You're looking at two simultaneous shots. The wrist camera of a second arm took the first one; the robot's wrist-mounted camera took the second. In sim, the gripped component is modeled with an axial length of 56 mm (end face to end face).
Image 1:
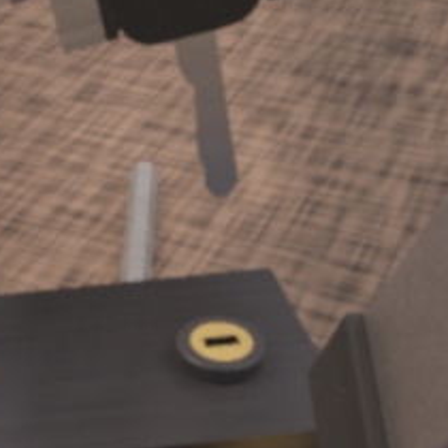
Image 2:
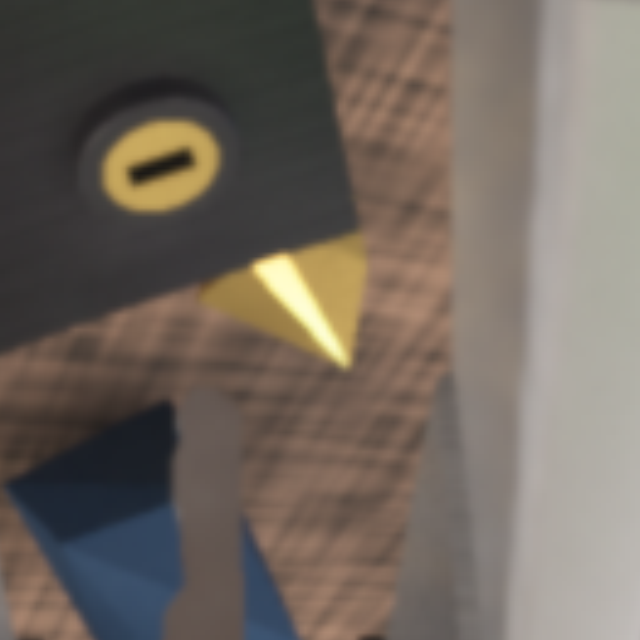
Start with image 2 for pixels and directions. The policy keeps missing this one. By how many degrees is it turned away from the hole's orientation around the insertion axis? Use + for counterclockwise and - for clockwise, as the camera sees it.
-12°

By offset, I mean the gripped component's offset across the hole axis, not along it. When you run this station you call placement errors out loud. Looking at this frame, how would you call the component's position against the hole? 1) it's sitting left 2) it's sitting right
1

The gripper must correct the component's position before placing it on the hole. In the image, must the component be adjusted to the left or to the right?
To the right

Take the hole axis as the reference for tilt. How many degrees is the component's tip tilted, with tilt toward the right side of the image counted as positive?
14°

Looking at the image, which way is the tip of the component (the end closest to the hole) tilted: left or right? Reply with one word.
right

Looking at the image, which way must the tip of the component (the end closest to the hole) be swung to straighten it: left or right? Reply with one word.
left
